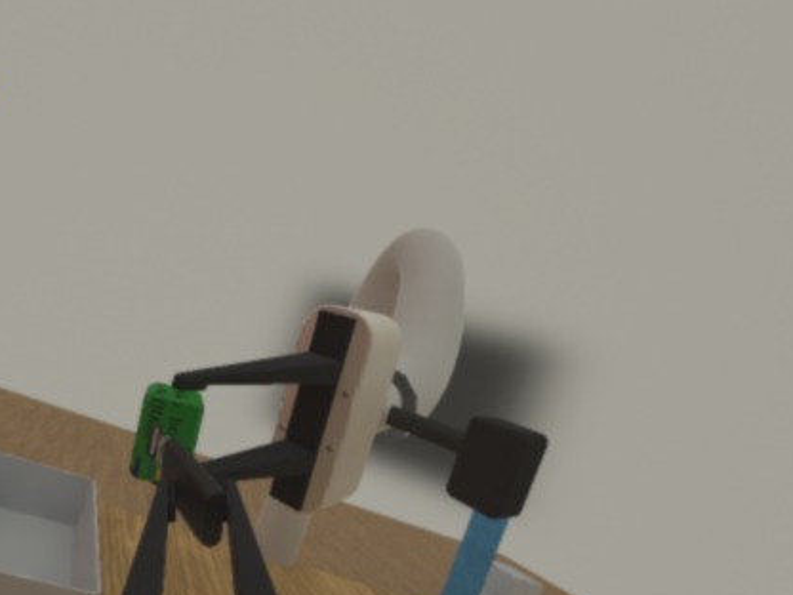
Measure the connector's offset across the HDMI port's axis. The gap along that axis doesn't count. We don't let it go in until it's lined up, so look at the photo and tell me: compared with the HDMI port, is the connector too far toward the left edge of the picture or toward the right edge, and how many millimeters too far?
Toward the right edge, 3.7 mm

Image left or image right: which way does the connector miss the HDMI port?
Image right

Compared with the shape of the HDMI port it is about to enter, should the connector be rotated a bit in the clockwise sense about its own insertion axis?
Yes

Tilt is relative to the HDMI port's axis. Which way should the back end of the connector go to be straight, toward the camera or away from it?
Toward the camera, by 2°.

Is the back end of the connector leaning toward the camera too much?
No

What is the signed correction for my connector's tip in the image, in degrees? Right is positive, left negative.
22°

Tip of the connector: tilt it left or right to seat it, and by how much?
Right by 22°

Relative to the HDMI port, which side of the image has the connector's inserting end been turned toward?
Left
